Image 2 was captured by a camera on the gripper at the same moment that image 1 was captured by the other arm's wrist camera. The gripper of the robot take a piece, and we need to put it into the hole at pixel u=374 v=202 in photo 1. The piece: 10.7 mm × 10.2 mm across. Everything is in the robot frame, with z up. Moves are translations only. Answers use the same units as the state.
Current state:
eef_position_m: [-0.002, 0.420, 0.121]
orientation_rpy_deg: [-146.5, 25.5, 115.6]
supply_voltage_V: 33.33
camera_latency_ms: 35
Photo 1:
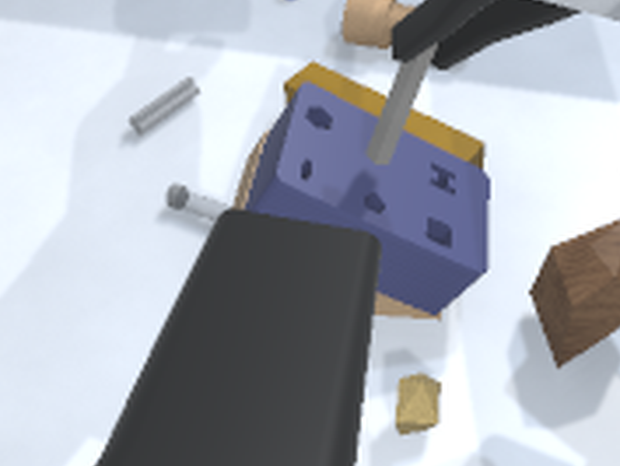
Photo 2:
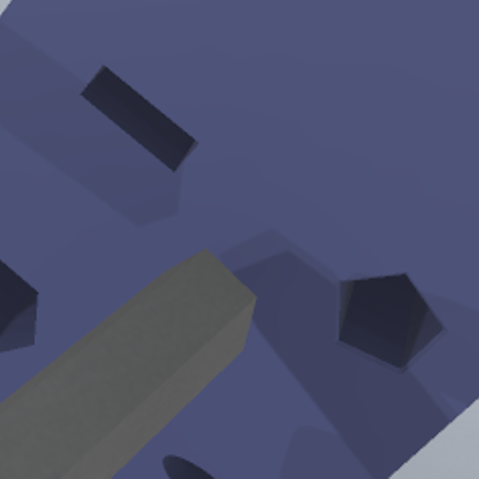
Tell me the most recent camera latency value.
35 ms
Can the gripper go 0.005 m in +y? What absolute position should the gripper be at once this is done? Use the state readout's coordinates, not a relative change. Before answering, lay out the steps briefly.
Now at [-0.002, 0.420, 0.121]
Move by [0.000, 0.005, 0.000]
x: -0.002 + 0.000 = -0.002
y: 0.420 + 0.005 = 0.425
z: 0.121 + 0.000 = 0.121
Answer: [-0.002, 0.425, 0.121]
